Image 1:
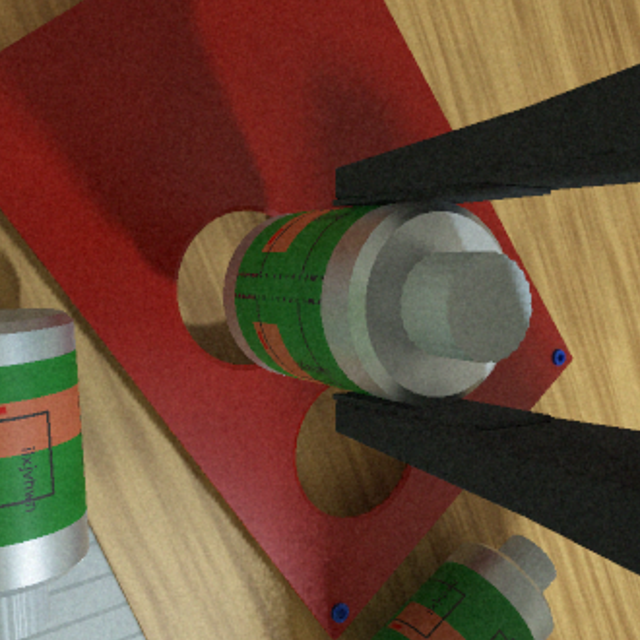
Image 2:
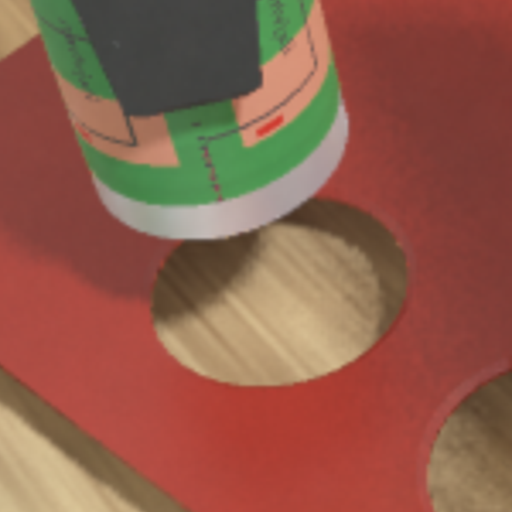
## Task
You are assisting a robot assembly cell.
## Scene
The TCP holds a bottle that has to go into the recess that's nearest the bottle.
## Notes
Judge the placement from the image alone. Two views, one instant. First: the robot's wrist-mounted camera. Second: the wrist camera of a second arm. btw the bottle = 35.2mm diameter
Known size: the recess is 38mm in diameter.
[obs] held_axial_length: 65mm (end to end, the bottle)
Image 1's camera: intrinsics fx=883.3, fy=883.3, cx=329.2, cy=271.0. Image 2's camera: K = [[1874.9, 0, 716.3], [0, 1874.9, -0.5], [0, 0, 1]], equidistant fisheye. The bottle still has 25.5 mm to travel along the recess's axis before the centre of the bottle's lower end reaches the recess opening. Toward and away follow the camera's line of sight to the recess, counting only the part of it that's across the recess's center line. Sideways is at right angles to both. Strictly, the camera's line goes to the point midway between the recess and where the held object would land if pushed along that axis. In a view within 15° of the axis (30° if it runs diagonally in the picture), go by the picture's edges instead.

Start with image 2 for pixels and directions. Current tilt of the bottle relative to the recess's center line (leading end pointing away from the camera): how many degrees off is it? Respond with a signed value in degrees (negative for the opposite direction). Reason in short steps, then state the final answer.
Leading end at (222, 156)
10 mm back along its center line: (206, 100)
If it were straight, that would be at (209, 100)
The difference has a component of 0.9 px farther from the camera
At about 4.87 px/mm, that's 0.9 / 4.87 = 0.2 mm
Its rear end leans asin(0.2 / 10) = 1° that way, so its leading end points closer to the camera
Answer: -1
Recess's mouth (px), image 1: (250, 288)
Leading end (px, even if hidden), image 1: (292, 293)
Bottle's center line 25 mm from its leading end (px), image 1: (354, 298)
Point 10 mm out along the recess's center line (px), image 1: (270, 289)
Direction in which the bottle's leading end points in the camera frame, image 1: [-0.51, -0.01, 0.86]
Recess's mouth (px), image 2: (276, 281)
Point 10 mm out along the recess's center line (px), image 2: (265, 232)
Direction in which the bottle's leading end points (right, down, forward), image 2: [0.05, 0.78, 0.62]
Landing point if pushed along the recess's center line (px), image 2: (255, 286)
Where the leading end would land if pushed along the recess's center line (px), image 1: (238, 288)
